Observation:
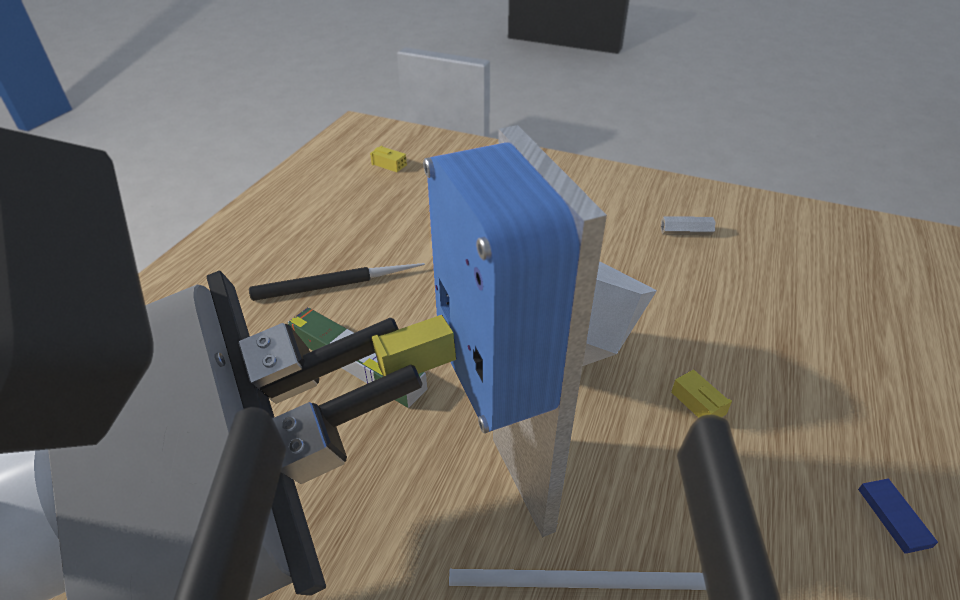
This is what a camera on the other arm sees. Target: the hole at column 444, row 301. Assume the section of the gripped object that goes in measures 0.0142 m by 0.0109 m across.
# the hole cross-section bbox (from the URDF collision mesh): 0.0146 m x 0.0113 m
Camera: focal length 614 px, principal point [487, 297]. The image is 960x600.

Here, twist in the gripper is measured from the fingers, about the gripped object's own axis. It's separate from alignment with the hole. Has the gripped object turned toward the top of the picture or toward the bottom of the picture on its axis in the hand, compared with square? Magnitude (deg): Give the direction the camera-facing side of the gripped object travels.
Up, 19°
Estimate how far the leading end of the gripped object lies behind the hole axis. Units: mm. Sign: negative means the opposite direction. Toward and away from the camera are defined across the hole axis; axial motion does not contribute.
+2.0
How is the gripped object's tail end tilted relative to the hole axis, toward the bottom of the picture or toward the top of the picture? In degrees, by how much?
Down, 4°
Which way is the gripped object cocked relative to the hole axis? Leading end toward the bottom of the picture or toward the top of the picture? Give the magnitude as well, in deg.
Up, 4°
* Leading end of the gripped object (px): [449, 337]
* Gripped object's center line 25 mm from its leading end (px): [385, 360]
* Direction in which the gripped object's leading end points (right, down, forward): [0.90, -0.31, 0.31]
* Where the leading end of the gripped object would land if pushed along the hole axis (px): [453, 336]
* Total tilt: 4°
